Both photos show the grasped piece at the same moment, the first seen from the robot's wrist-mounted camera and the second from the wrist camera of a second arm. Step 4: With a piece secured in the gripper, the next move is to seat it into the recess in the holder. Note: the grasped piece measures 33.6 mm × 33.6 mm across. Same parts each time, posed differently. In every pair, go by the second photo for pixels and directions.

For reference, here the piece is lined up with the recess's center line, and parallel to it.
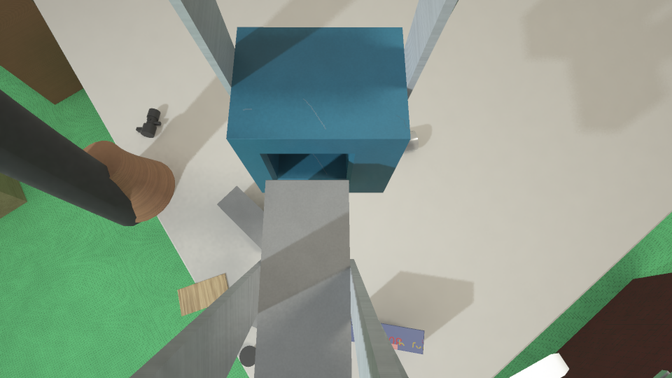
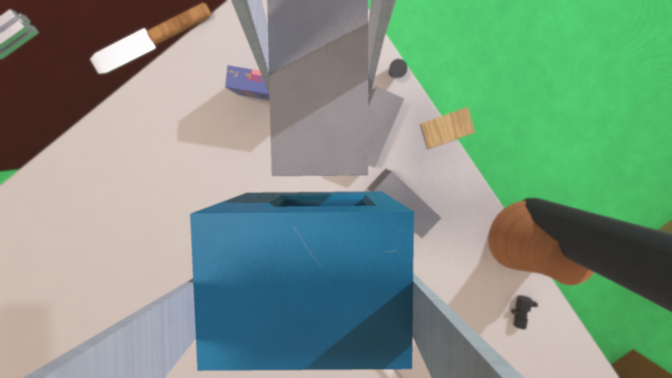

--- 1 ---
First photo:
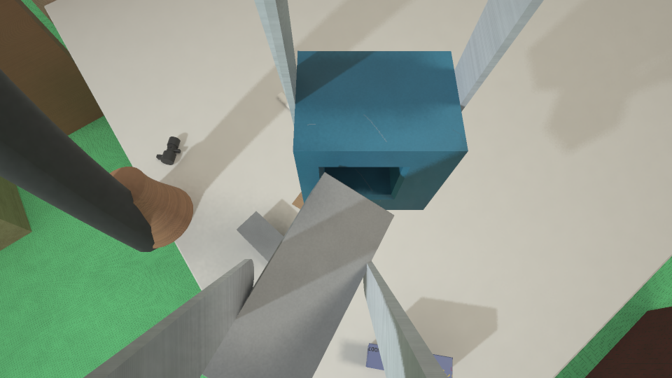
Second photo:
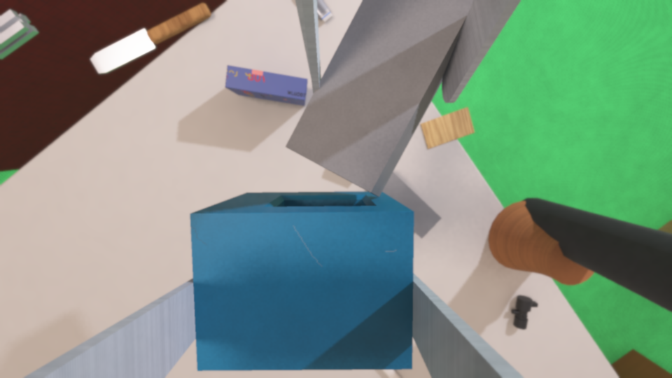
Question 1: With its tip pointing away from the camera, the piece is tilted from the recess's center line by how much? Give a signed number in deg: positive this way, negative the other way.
-2
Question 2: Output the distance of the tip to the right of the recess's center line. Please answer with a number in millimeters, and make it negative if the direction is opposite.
5.9
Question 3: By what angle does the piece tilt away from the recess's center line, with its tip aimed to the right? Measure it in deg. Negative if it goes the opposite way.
-29
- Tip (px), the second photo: x=336, y=174
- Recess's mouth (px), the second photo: x=321, y=199

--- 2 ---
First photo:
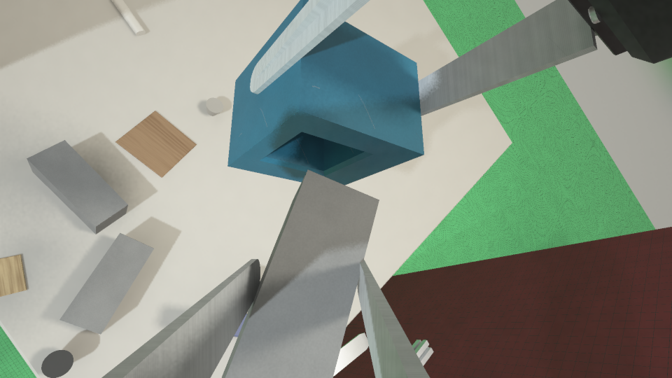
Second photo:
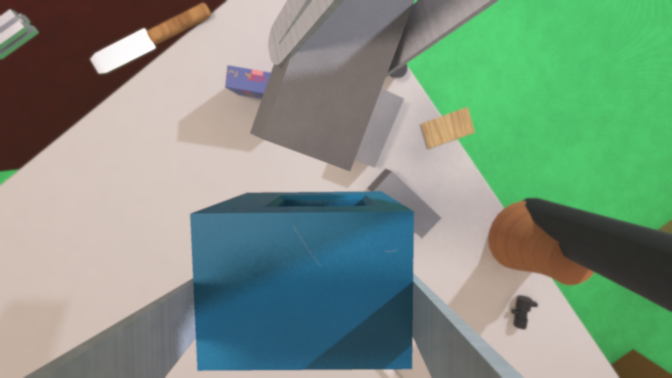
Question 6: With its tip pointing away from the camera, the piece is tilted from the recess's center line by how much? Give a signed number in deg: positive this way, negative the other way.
2
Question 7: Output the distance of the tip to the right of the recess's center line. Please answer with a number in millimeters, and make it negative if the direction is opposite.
-9.6
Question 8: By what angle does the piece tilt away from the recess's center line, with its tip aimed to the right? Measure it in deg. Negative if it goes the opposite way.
-21
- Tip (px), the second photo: x=296, y=151
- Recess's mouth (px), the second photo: x=321, y=199
